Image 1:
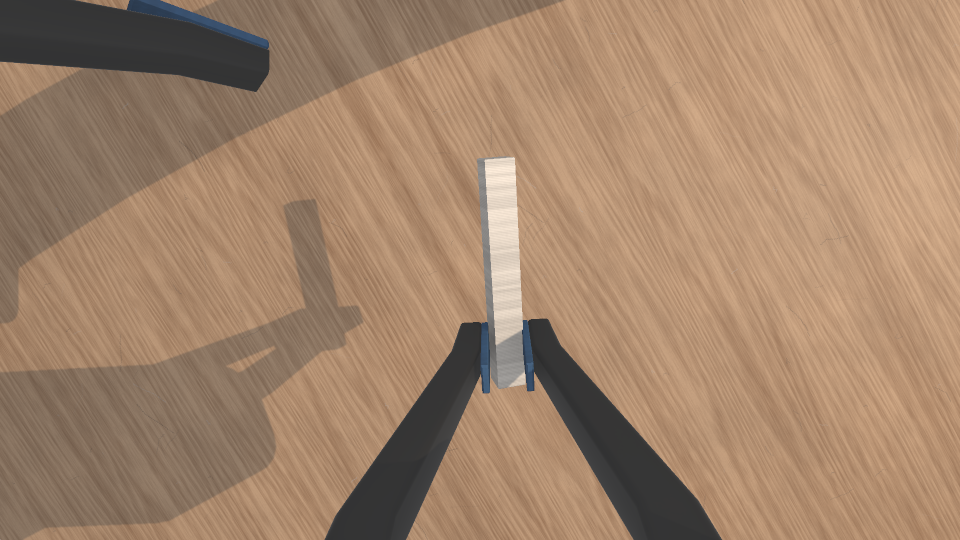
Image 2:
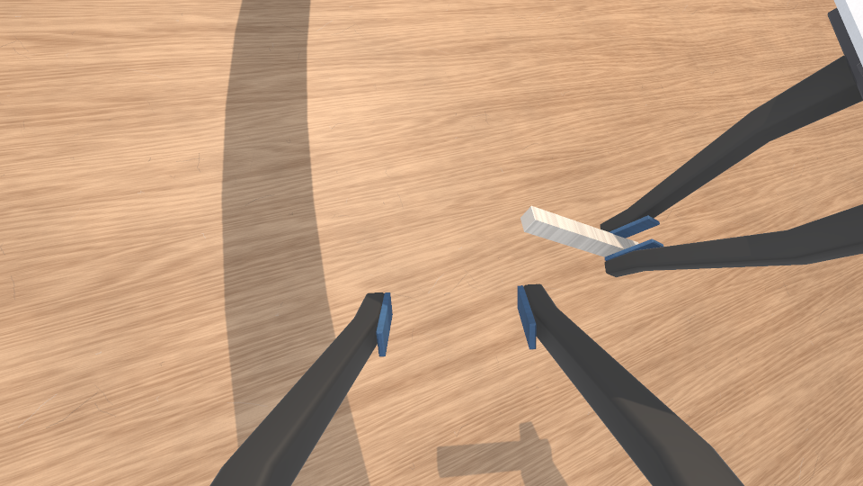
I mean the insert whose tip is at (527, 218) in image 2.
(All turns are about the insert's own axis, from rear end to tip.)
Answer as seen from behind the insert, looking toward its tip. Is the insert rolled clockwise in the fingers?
yes
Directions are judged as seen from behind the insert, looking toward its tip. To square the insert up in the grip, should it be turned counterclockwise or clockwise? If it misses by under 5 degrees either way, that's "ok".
counterclockwise
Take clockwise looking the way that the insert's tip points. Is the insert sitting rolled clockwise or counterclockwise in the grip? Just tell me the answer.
clockwise
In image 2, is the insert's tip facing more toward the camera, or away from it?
toward
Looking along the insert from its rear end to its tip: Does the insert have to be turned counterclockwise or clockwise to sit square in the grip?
counterclockwise
